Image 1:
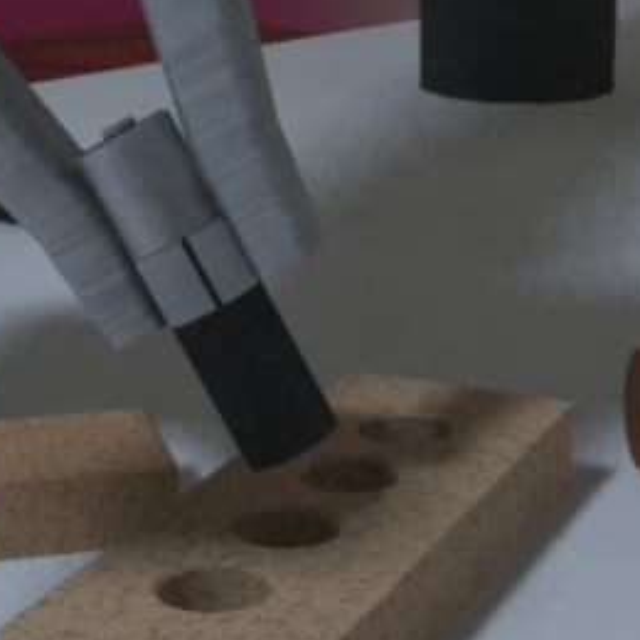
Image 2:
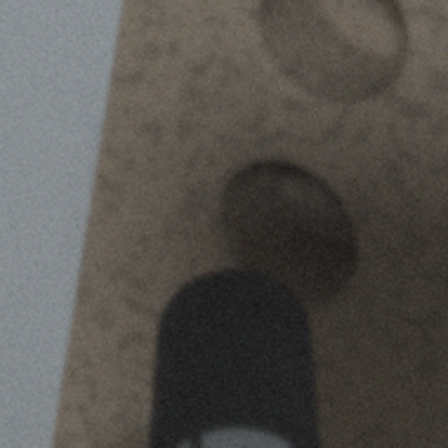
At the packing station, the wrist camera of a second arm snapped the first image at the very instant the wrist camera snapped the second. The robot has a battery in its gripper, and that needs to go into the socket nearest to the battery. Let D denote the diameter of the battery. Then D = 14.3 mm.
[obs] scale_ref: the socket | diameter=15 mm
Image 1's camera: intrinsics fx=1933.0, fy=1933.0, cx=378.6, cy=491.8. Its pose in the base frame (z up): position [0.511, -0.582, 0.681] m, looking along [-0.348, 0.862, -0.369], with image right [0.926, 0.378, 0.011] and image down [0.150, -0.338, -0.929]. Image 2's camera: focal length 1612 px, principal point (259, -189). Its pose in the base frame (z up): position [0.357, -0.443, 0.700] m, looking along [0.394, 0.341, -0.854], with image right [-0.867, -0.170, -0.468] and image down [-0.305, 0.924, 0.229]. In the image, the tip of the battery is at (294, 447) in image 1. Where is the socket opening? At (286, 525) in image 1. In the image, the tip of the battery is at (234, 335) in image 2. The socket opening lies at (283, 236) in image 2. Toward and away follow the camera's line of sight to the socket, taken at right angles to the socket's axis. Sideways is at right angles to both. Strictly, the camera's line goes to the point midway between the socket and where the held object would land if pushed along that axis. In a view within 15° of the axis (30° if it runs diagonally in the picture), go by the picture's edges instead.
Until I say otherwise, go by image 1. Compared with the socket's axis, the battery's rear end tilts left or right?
left

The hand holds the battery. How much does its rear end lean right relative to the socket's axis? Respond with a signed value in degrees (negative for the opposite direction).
-28.0

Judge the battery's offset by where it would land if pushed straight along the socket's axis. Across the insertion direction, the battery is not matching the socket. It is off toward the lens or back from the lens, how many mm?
Back from the lens, 4.9 mm.

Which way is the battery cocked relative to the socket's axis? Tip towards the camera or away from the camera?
towards

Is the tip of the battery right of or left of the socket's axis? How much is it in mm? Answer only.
right, 1.2 mm

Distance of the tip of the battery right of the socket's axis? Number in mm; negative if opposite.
1.2
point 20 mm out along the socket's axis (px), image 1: (285, 391)
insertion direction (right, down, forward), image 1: [-0.01, 0.93, 0.37]
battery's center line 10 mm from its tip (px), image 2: (234, 402)
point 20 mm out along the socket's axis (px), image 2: (177, 342)
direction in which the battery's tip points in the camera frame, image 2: [-0.02, -0.26, 0.96]
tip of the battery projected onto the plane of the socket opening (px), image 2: (283, 283)
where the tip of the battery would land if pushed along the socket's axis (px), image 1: (295, 512)
